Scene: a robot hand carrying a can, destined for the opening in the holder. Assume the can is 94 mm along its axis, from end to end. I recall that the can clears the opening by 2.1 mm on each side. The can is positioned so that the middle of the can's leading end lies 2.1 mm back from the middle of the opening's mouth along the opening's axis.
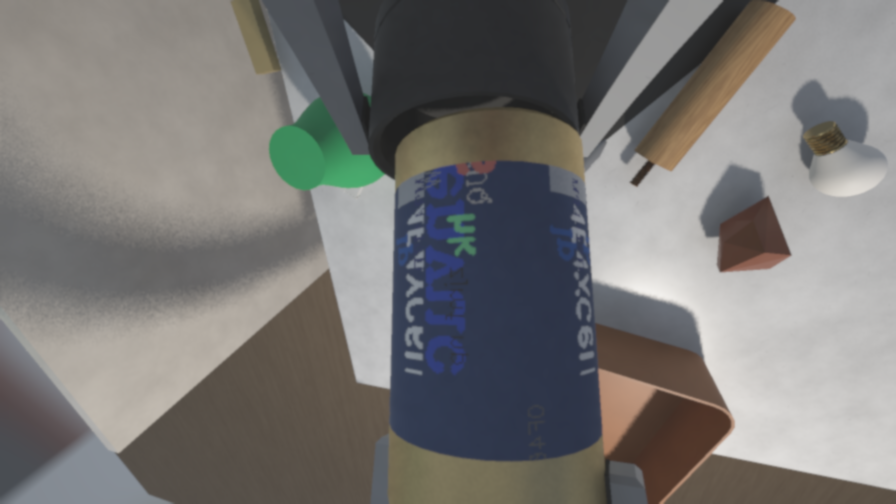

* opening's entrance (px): (471, 158)
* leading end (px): (486, 155)
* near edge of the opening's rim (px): (468, 101)
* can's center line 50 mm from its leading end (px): (489, 322)
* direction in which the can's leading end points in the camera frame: [0.00, -0.99, 0.16]
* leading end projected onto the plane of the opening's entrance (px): (486, 148)
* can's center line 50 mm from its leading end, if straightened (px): (489, 322)
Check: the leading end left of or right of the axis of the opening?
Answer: right
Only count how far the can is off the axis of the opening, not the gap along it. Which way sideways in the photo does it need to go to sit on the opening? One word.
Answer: left
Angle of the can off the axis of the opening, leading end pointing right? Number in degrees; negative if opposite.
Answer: 0
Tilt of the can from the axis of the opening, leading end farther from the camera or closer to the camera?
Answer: closer
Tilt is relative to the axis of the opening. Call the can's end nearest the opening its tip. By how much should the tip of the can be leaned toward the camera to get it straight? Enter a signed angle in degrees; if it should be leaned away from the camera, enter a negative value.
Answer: -3°
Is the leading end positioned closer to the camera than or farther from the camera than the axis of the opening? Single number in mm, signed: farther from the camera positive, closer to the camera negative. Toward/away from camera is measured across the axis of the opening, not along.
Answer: -6.1
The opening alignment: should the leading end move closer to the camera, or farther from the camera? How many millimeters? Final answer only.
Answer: farther, 6.1 mm
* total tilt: 3°
